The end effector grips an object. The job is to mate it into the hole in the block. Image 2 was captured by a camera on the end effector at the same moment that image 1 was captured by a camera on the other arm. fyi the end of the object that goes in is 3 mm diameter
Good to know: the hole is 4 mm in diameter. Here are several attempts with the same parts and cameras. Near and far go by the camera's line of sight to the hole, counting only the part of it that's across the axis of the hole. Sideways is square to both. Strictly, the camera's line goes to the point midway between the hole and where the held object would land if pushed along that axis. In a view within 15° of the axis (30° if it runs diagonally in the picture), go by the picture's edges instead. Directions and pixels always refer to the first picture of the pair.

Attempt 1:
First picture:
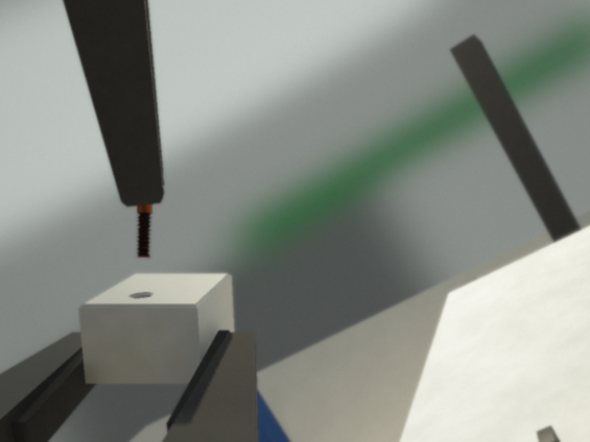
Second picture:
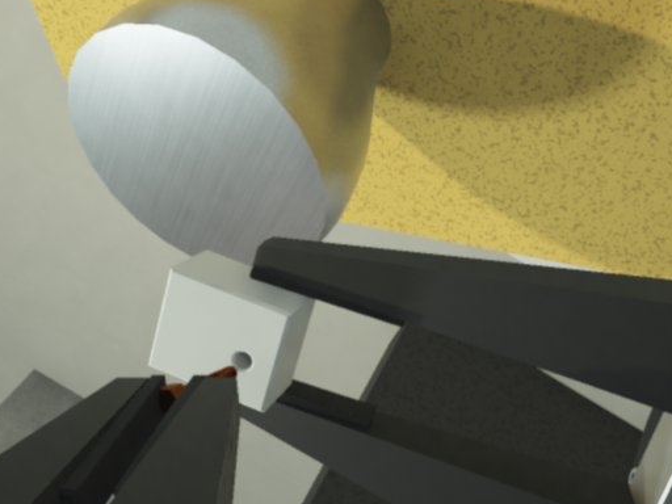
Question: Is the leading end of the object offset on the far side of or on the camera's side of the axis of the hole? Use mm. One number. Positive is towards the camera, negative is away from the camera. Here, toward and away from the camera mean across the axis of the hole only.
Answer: 1.5

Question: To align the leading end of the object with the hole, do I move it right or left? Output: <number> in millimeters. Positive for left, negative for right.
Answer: 0.8
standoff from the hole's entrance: 8.0 mm

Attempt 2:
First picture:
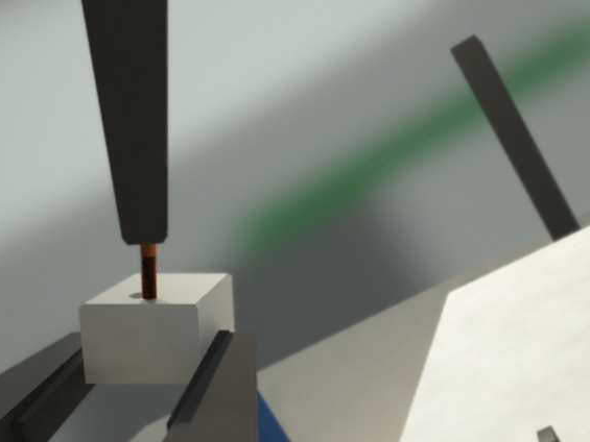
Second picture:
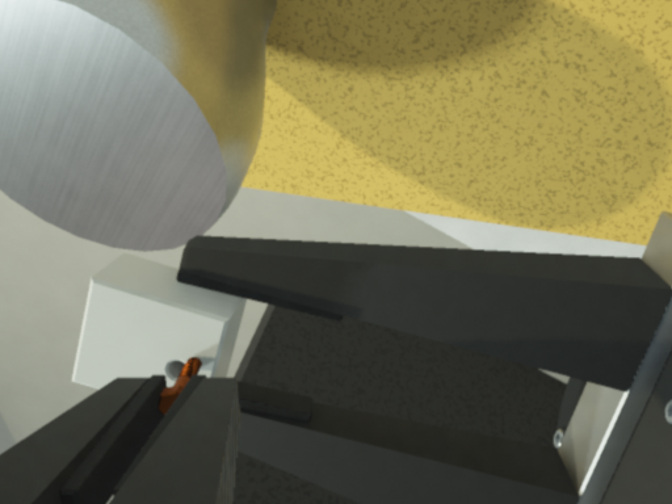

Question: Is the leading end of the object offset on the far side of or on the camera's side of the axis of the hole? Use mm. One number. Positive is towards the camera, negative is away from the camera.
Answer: 3.7

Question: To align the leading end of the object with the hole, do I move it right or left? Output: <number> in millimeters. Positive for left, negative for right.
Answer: 1.5
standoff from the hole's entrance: 0.3 mm

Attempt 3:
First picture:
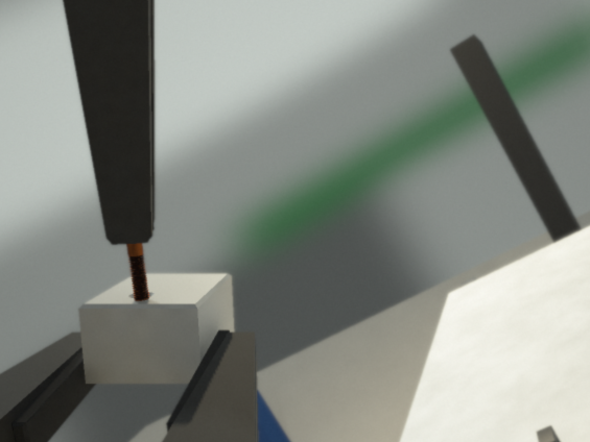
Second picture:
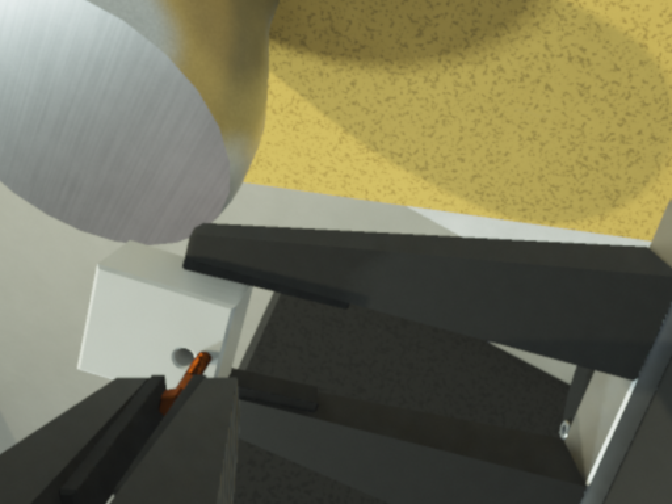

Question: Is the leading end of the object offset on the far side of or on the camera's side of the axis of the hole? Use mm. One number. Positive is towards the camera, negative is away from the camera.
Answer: 4.2

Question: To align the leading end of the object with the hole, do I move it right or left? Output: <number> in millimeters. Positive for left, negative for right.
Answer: 0.0
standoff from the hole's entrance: 0.2 mm
